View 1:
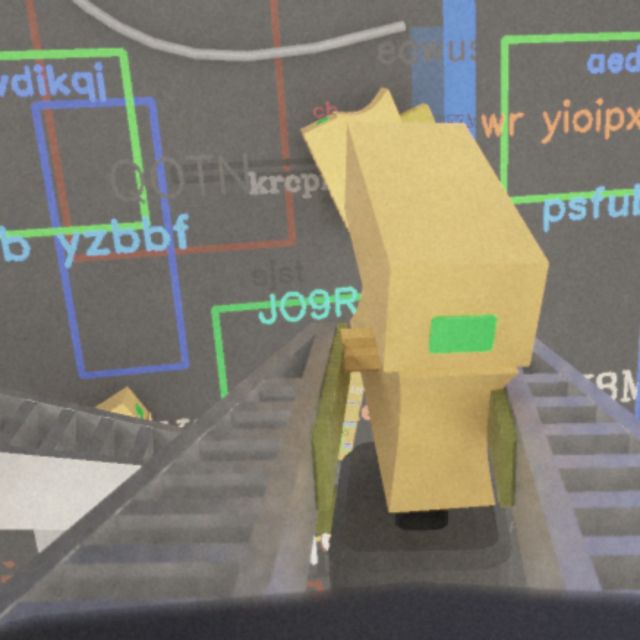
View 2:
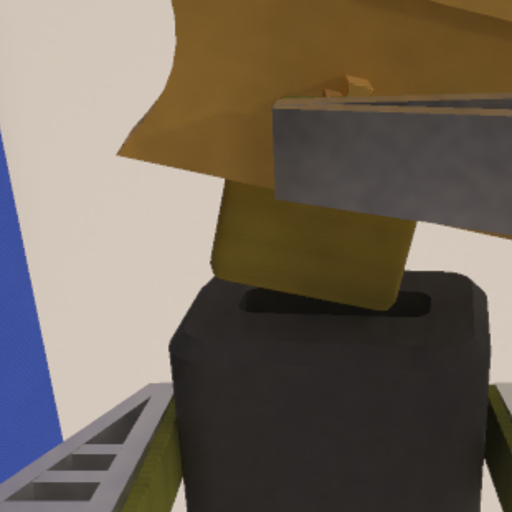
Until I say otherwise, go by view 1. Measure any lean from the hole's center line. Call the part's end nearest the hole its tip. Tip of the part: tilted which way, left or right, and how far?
5° to the left
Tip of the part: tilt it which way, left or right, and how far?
5° to the right
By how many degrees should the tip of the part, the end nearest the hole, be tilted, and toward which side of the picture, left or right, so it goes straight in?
5° to the right
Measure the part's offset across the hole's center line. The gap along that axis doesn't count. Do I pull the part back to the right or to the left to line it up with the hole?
right
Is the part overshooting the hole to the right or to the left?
left
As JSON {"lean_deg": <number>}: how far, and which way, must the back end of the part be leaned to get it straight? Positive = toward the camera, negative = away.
{"lean_deg": -14}
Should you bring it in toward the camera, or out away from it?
In toward the camera
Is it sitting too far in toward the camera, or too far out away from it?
Too far out away from it
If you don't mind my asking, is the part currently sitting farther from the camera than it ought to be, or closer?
farther
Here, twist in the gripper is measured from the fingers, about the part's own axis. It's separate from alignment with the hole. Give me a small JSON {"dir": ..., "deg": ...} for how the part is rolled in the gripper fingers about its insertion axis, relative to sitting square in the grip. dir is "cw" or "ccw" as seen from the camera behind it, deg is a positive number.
{"dir": "ccw", "deg": 9}
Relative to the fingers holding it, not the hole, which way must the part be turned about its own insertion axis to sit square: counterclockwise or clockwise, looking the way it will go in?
Clockwise
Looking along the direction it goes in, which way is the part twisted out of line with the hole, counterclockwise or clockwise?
It's twisted 10° counterclockwise out of line.
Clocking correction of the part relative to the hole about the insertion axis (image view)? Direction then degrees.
CW 10 deg
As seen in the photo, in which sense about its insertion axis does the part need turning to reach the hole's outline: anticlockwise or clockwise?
clockwise
